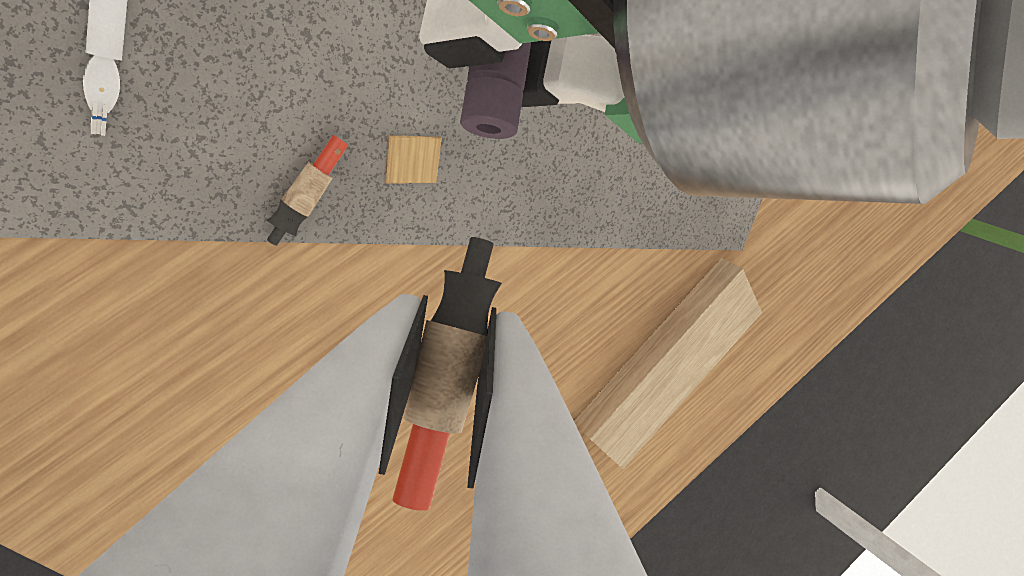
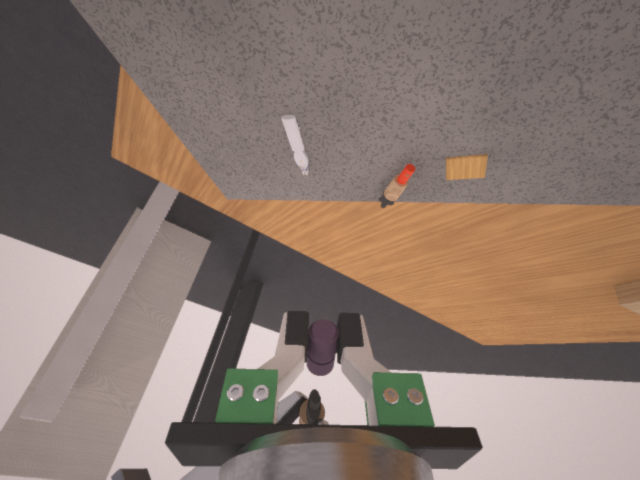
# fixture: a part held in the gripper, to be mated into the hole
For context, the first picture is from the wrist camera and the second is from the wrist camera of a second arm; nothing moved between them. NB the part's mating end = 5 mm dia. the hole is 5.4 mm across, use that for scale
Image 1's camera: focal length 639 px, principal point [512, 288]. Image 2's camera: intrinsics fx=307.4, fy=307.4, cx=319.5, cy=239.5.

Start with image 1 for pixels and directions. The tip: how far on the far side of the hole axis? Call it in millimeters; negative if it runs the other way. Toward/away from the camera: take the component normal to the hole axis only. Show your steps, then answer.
Image 1: tip at [482, 240], hole at [488, 128]
Image 2: tip at [315, 398], hole at [320, 363]
Let g be the gap along the axis, d the offset away from image 1's camera, and s the offset to the right in image 1
s ≈ 2.4 mm
In image 1 it looks 22.1 mm out along the axis: 0.94 g + 0.33 d = 22.1
In image 2 it looks 15.8 mm out along the axis: 0.52 g - 0.62 d + 0.58 s = 15.8
Solving: g = 24.5 mm, d = -2.7 mm
Answer: -2.7
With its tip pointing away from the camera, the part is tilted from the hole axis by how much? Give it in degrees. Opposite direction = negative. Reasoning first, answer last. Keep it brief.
Tip at [482, 240]
50 mm back along its center line: [417, 480]
If it were straight, that would be at [442, 488]
The difference has a component of 2.0 px away from the camera
At about 1.09 px/mm, that's 2.0 / 1.09 = 1.8 mm
Its tail end leans asin(1.8 / 50) = 2° that way, so its tip points towards the camera
Answer: -2
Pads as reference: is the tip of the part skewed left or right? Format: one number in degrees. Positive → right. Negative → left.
+5
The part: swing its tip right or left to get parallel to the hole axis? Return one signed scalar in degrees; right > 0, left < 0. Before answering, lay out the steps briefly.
Tip at [482, 240]
50 mm back along its center line: [417, 480]
If it were straight, that would be at [442, 488]
The difference has a component of 26.6 px left
At about 5.07 px/mm, that's 26.6 / 5.07 = 5.2 mm
Its tail end leans asin(5.2 / 50) = 6° that way, so its tip points right
Answer: -6
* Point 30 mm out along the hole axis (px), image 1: [466, 266]
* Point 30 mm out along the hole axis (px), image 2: [316, 396]
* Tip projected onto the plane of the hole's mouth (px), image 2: [319, 370]
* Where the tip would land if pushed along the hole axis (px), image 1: [500, 126]
